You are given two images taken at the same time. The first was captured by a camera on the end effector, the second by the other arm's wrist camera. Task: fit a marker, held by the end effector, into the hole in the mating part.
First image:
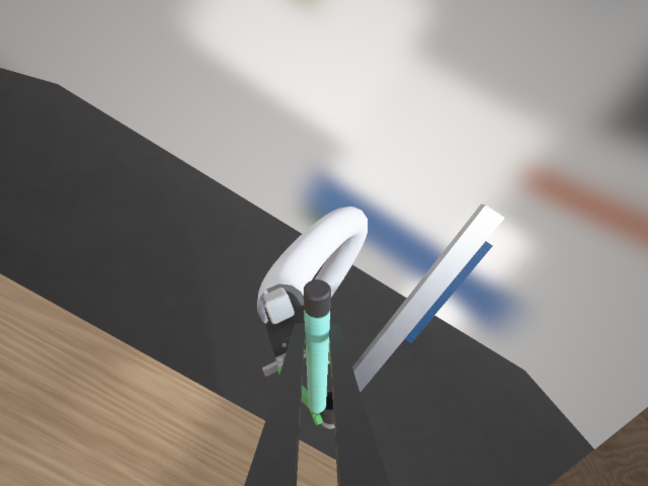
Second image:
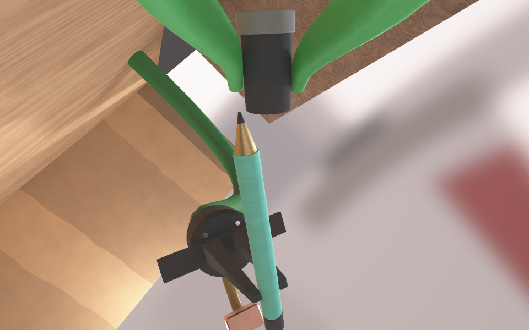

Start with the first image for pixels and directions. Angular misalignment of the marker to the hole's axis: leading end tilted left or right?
Left
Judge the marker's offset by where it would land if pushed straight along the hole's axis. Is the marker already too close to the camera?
Yes
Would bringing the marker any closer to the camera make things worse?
Yes
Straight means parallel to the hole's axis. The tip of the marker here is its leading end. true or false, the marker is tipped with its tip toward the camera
true
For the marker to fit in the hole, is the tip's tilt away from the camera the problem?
No
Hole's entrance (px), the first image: (329, 399)
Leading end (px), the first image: (317, 414)
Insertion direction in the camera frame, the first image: [0.06, 0.71, 0.70]
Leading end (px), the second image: (239, 112)
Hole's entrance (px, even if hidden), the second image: (268, 108)
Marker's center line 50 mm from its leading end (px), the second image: (254, 204)
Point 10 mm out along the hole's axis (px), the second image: (269, 129)
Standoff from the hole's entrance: 2.8 mm
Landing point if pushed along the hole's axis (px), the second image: (238, 106)
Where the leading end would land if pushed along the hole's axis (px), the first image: (317, 415)
